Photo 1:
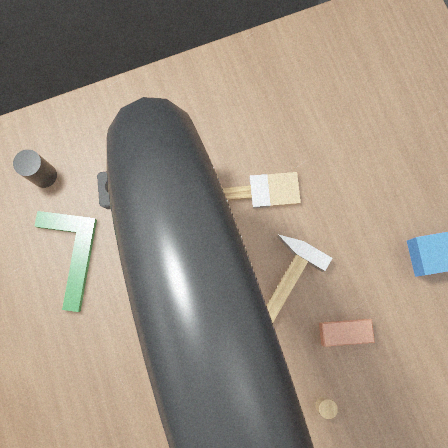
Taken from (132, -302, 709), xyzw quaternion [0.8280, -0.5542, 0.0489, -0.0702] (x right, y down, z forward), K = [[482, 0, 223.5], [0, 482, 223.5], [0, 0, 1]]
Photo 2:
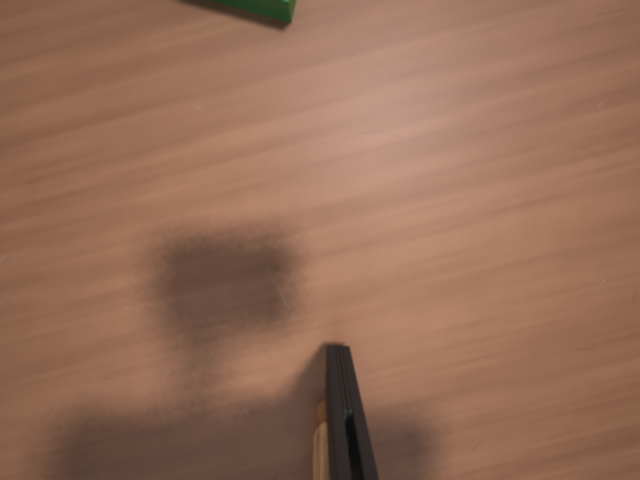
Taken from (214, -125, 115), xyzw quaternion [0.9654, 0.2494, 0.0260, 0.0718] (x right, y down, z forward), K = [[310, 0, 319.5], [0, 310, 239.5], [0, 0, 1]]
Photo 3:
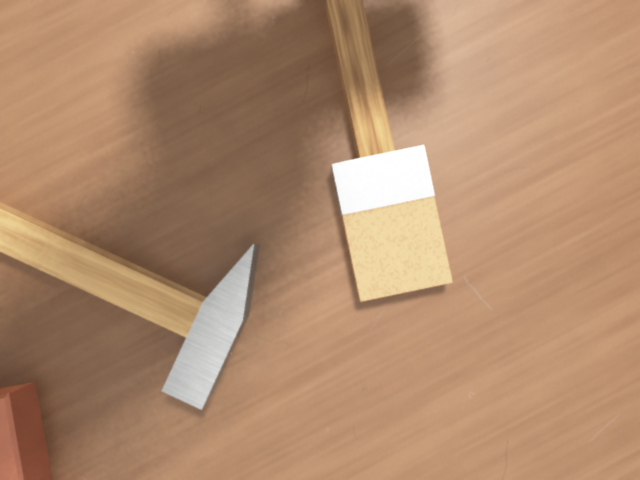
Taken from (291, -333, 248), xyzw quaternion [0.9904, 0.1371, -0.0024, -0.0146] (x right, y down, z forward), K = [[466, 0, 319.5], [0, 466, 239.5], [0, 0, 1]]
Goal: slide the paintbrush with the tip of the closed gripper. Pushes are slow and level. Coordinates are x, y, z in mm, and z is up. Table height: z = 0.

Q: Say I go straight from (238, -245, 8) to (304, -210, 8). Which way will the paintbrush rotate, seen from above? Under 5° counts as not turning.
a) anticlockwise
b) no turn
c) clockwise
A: c

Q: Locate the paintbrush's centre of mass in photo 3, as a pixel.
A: (378, 166)
